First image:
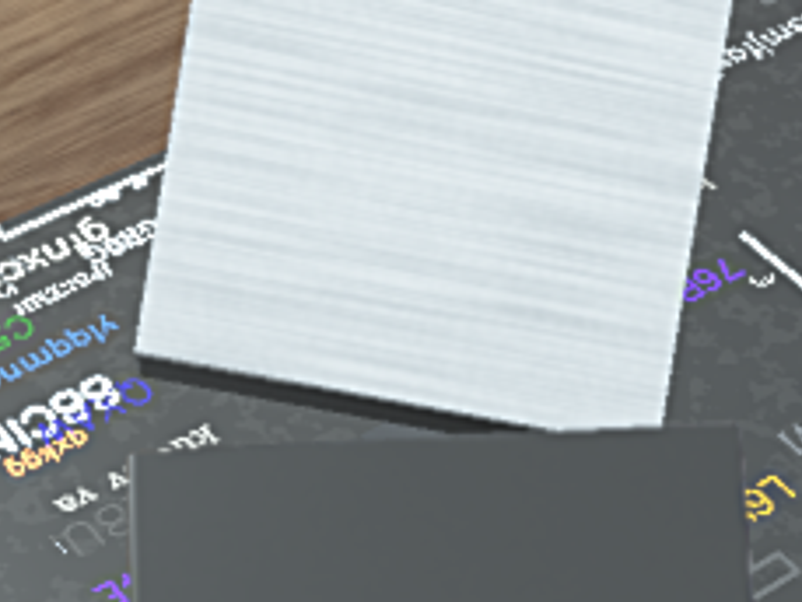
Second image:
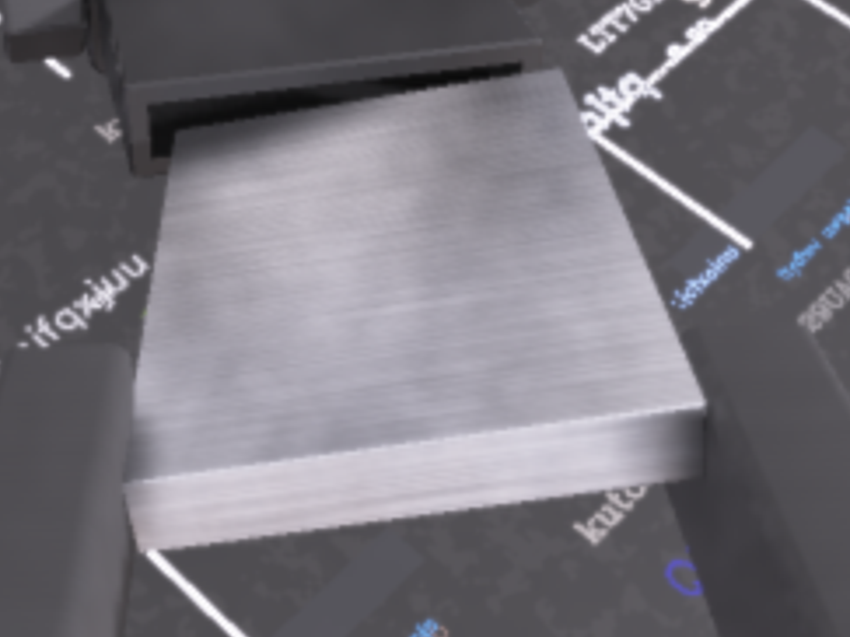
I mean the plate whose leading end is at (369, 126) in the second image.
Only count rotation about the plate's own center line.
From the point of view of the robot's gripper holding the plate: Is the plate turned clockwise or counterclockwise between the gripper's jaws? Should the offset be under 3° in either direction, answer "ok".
counterclockwise
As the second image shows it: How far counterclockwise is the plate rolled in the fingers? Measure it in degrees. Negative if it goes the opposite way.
8
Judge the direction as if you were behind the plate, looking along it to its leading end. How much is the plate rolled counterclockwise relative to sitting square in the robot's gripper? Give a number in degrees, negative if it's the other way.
8
